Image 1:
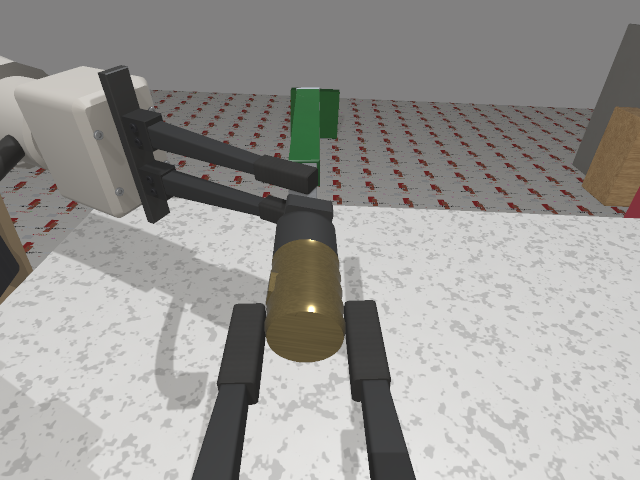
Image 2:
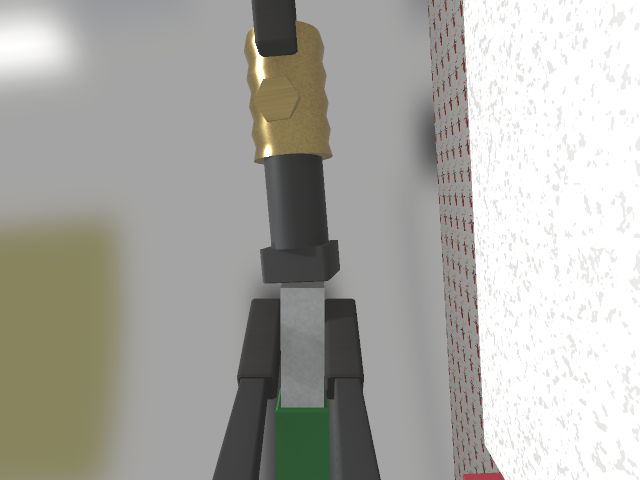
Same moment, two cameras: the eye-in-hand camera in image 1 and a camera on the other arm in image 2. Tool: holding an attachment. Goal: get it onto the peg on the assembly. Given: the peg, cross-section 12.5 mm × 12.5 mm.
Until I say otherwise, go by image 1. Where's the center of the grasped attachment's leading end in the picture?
x=306, y=216
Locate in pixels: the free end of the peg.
x=302, y=214
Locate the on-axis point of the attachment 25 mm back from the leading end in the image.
x=305, y=249
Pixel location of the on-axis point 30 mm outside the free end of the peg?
x=300, y=259
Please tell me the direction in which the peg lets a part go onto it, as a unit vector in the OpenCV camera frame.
[0.00, -0.62, 0.79]
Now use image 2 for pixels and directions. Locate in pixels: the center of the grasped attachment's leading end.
x=303, y=276
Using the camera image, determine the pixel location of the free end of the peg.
x=303, y=283
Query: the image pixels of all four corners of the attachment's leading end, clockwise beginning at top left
x=261, y=284, x=282, y=272, x=341, y=269, x=329, y=281
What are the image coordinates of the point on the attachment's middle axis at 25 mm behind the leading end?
x=296, y=193
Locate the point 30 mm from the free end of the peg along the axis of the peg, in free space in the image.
x=302, y=182
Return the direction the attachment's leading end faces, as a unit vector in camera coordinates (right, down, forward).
[0.08, 0.99, 0.07]
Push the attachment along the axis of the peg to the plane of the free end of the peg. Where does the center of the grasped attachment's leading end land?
x=303, y=282
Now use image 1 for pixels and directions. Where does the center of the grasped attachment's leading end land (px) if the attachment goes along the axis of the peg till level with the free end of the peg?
x=306, y=214
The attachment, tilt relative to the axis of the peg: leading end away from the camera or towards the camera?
away
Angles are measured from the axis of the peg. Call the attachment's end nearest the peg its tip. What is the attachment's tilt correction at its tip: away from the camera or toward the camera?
The tip needs 5° toward the camera.
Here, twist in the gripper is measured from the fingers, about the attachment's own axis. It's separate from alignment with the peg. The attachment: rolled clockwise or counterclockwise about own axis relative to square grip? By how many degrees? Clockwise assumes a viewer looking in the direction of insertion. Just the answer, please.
13° clockwise
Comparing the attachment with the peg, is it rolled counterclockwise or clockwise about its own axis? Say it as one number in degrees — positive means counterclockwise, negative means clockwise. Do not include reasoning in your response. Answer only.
-13
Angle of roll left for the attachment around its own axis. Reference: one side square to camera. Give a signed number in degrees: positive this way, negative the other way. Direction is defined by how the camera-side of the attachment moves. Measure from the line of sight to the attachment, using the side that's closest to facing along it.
-10
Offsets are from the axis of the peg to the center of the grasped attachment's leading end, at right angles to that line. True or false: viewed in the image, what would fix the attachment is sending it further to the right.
False
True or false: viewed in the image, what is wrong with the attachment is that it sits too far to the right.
True
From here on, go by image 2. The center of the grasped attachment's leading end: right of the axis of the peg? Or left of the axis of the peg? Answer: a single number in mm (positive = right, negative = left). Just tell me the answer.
+0.2
